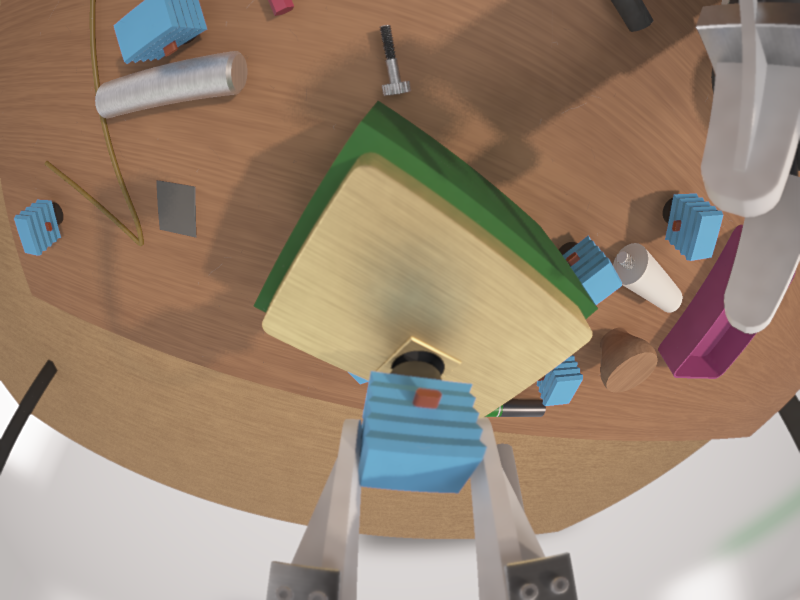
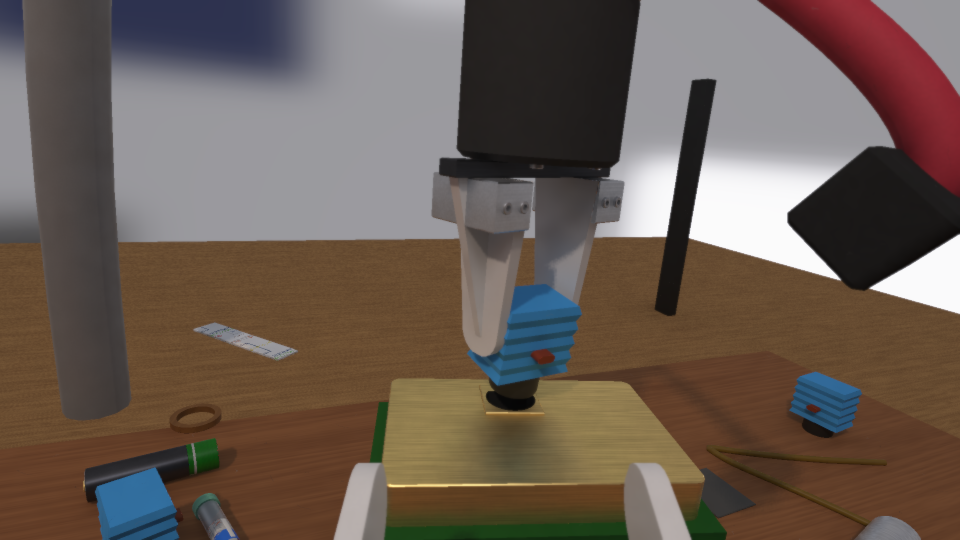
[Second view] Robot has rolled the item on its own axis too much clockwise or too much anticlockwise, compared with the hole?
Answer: anticlockwise

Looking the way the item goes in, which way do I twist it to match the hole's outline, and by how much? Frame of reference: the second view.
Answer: Clockwise, 24.7°

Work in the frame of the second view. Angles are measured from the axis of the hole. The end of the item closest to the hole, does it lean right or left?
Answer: It leans left.

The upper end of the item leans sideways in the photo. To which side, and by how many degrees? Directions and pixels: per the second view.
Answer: Right, 5.5°

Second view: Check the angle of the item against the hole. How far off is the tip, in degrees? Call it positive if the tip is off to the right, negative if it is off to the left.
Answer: -5.5°

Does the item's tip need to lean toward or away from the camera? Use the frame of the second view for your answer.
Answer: It needs to lean toward the camera.

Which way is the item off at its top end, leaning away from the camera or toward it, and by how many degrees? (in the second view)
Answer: Toward the camera, 5.2°

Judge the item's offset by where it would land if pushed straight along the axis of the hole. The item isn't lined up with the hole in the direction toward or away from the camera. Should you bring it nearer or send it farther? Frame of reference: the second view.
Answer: Nearer

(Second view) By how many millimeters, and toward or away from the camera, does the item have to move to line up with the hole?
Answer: 2 mm toward the camera.

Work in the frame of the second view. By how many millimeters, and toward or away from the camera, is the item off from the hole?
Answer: 2 mm away from the camera.
